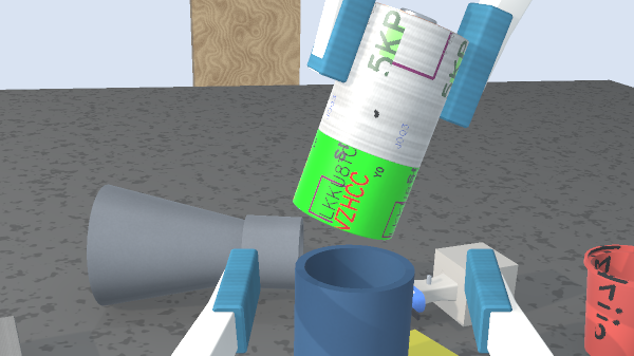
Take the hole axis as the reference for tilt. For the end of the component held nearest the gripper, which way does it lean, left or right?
right
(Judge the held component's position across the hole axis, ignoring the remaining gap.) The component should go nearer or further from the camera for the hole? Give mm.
Further, 13.2 mm.
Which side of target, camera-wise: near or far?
Near.
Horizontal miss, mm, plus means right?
-3.8 mm
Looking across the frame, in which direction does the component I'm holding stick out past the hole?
To the left.
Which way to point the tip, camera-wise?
Away from the camera.
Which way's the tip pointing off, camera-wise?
Toward the camera.
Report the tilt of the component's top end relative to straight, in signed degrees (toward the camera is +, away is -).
-8°
